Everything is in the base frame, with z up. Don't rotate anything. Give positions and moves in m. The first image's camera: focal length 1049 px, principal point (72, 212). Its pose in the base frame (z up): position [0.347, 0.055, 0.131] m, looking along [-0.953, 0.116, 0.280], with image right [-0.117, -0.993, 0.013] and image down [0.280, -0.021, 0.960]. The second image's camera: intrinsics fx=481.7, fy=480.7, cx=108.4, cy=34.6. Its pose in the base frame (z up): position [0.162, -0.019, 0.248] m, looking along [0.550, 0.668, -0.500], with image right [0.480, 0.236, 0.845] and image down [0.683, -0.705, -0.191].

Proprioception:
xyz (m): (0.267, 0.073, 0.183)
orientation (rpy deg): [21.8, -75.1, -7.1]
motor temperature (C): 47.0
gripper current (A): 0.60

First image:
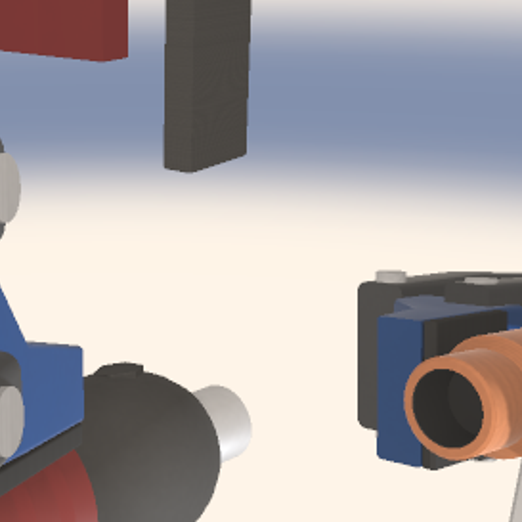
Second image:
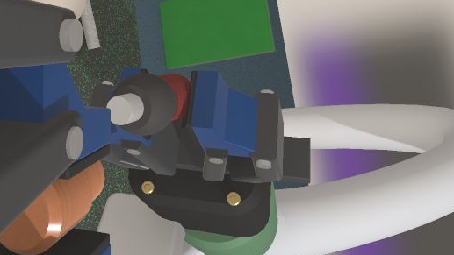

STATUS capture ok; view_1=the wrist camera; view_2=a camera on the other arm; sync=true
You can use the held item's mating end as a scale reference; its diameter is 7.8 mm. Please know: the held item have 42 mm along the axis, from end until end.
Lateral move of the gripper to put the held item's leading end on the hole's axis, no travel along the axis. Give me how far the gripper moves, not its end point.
(0.007, -0.007, -0.001)
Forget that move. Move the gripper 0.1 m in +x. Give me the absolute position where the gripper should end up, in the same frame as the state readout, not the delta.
(0.367, 0.073, 0.183)
